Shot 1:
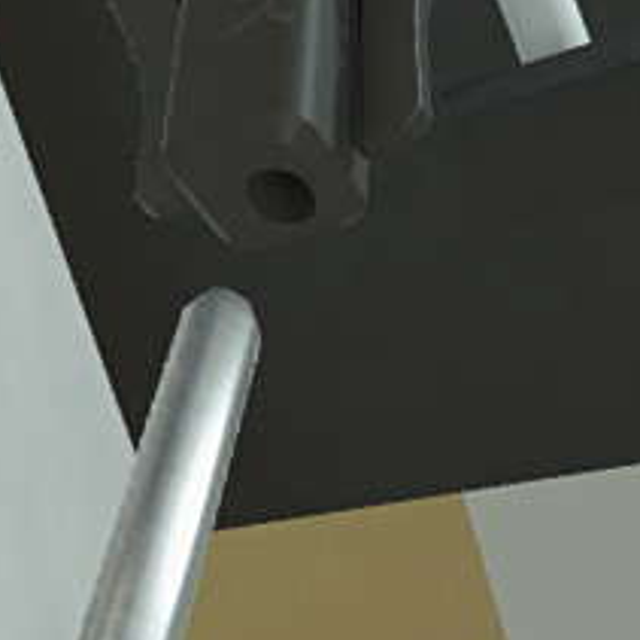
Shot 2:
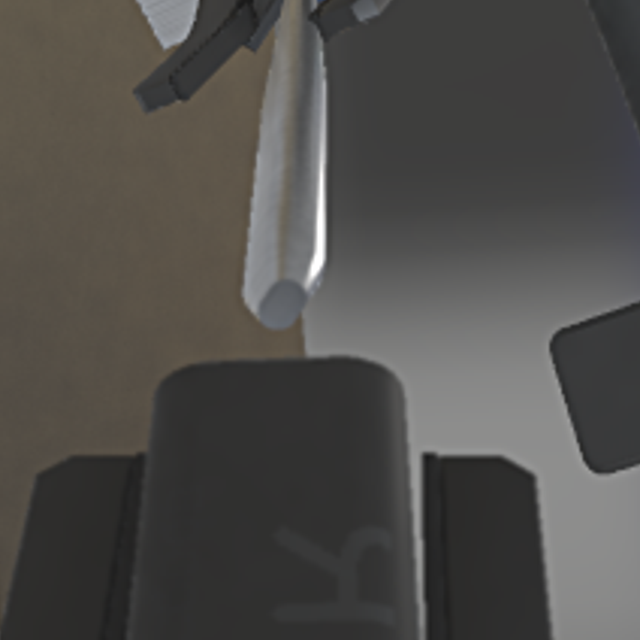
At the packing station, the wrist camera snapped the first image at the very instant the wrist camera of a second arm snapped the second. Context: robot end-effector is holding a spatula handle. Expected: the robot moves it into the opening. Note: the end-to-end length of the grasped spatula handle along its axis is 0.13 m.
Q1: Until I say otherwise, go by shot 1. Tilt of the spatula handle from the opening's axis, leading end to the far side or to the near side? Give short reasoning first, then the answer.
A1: If it were straight, the spatula handle would be seen about 55° from end-on
It's seen about 42° from end-on
Its tail end leans 55 - 42 = 13° to the near side, so its leading end points to the far side
Final answer: Far side
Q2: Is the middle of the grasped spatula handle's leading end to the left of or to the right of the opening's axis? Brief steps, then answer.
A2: Leading end at (228, 304), opening at (280, 197)
Gap along the axis ≈ 17.9 mm
Pushed straight in, it lands at (240, 175)
Its miss has a component of 42.3 px left
Scale that way ≈ 8.77 px/mm
Offset = 42.3 / 8.77 = 4.8 mm
Final answer: Left
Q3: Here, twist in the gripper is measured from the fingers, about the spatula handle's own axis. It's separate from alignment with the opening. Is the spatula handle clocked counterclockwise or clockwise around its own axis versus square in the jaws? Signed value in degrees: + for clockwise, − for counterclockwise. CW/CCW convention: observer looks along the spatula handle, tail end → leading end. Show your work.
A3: Across its leading end, its midline runs from (207, 292) to (249, 317)
Square in the fingers, that would run from (203, 300) to (252, 308)
So it's rolled about 28° clockwise
Final answer: 28
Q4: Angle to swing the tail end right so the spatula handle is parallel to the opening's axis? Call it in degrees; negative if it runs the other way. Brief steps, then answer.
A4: Leading end at (228, 304)
30 mm back along its center line: (166, 515)
If it were straight, that would be at (204, 562)
The difference has a component of 39.4 px left
At about 10.68 px/mm, that's 39.4 / 10.68 = 3.7 mm
Its tail end leans asin(3.7 / 30) = 7° that way, so its leading end points right
Final answer: 7
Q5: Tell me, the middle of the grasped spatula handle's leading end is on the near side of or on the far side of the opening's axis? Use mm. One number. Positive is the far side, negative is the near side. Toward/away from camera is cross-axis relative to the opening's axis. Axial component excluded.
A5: -3.3
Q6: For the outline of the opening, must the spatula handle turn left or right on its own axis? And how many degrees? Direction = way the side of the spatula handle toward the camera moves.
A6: Right, 33 degrees
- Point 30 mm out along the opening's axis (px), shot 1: (264, 422)
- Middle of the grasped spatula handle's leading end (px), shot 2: (282, 304)
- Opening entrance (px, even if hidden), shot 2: (308, 427)
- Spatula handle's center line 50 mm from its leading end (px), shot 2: (294, 80)
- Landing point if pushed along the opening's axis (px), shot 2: (278, 472)
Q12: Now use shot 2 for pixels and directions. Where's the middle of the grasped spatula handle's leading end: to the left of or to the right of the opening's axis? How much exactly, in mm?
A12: Left, 2.3 mm
